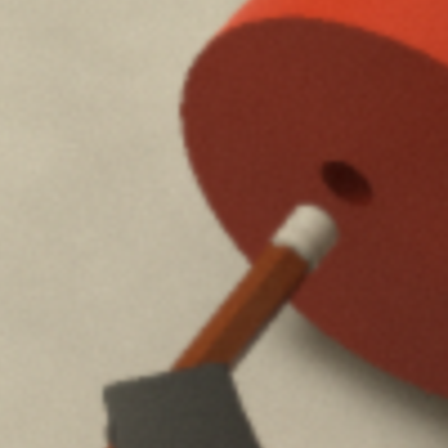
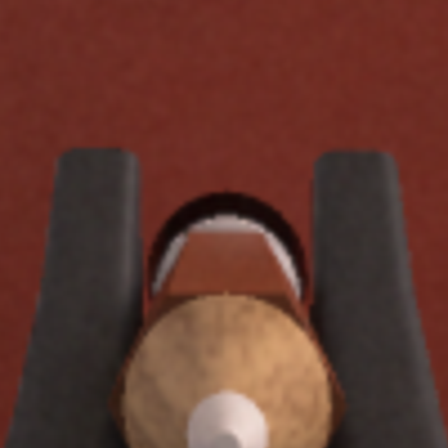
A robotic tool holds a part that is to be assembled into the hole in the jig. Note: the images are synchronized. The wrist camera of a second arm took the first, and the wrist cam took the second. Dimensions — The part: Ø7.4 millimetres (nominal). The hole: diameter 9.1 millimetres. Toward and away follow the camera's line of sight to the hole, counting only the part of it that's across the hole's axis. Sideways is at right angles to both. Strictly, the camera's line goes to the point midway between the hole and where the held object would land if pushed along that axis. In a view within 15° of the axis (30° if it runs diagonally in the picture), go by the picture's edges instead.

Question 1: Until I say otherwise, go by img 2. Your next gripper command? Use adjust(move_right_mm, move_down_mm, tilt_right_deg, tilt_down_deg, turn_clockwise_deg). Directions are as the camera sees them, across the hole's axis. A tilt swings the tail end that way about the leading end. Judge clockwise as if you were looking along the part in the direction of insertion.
adjust(0.0, -0.4, 0, 0, 0)
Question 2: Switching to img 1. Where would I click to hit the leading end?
[320, 220]
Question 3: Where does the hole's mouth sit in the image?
[347, 183]
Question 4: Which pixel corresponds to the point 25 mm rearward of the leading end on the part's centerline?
[225, 339]
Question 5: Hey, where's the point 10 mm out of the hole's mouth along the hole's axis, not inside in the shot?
[311, 228]
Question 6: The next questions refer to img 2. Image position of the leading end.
[226, 291]
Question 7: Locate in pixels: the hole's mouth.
[227, 277]
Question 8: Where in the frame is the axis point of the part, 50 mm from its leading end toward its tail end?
[226, 355]
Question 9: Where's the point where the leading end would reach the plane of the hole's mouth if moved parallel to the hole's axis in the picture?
[227, 284]
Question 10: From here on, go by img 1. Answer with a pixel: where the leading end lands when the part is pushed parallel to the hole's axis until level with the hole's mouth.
[349, 184]
